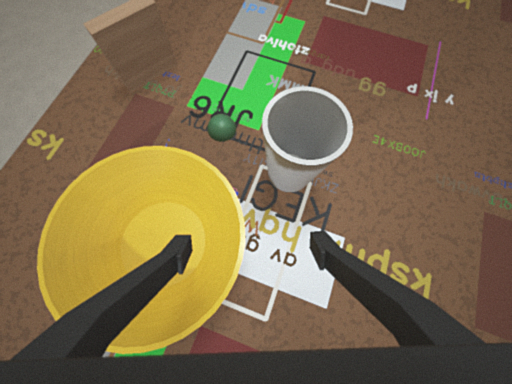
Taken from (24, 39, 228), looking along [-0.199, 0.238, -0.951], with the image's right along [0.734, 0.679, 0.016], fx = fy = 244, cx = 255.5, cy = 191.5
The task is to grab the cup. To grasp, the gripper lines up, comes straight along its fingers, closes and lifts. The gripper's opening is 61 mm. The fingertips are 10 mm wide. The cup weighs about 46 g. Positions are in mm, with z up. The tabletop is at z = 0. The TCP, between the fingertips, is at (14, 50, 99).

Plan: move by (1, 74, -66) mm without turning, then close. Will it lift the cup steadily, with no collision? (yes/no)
no

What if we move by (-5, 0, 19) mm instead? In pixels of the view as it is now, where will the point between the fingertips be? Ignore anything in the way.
(242, 228)

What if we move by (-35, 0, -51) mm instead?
(217, 216)
